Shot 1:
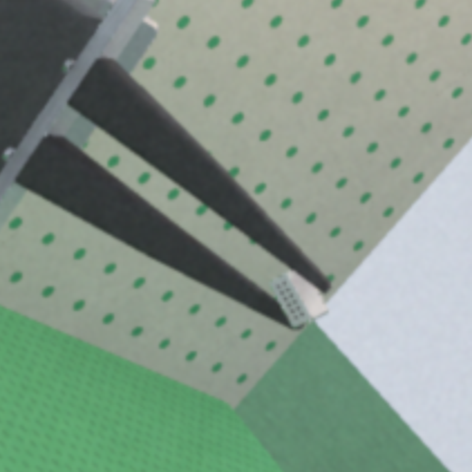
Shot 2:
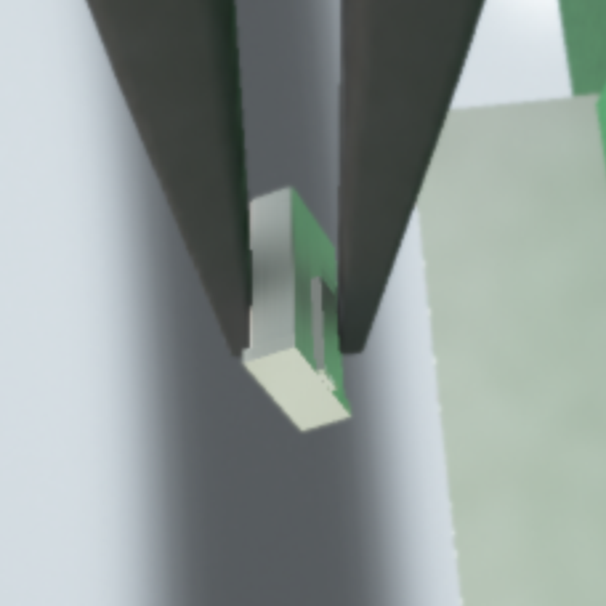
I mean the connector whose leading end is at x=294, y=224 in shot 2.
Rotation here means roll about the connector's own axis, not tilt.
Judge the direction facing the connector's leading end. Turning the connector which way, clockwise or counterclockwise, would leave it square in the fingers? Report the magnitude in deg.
Counterclockwise, 25 deg
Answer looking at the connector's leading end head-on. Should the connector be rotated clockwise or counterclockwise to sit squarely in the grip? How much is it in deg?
Counterclockwise, 25 deg
